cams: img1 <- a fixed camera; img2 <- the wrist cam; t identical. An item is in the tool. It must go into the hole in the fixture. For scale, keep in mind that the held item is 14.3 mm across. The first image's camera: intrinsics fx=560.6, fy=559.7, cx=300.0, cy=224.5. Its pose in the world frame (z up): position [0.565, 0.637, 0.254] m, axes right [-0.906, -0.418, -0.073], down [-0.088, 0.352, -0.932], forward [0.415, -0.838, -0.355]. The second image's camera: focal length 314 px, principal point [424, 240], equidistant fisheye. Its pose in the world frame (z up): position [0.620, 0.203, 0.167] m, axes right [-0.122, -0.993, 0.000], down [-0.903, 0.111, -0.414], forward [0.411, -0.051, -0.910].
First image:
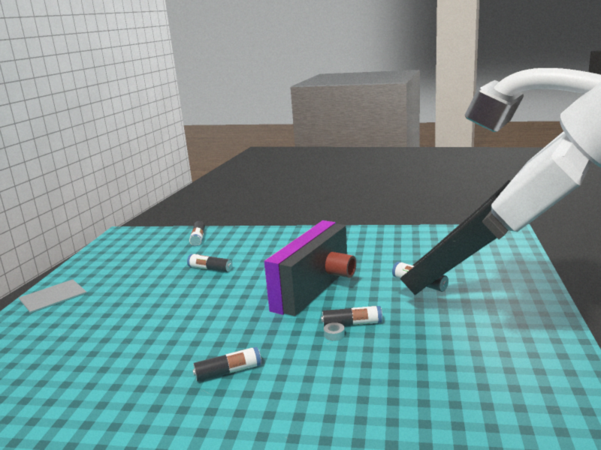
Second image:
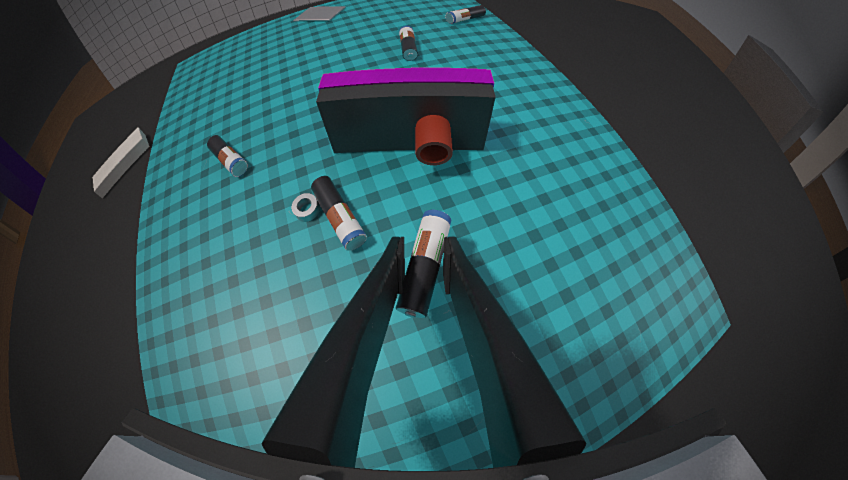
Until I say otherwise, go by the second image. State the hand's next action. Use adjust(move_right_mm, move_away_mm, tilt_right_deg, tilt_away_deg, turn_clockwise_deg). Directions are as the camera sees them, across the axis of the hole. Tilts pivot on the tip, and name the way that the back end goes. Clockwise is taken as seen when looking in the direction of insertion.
adjust(-0.5, 5.6, 15, 2, 0)
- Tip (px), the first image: [396, 269]
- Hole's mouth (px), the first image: [351, 266]
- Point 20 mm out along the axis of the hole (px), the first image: [370, 270]
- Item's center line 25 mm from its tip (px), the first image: [419, 276]
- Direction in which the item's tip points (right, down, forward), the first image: [-0.69, -0.19, 0.70]
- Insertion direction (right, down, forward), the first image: [-0.85, -0.13, 0.50]
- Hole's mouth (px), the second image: [434, 154]
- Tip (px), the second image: [437, 217]
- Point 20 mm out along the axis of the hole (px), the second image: [435, 181]
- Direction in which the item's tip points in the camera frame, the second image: [0.25, -0.87, 0.42]
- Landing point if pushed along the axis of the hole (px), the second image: [434, 148]
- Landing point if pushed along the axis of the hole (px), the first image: [351, 261]
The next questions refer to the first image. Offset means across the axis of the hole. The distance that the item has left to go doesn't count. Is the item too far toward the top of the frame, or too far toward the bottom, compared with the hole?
Too far toward the top
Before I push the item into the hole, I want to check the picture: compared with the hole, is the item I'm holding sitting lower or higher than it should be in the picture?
higher
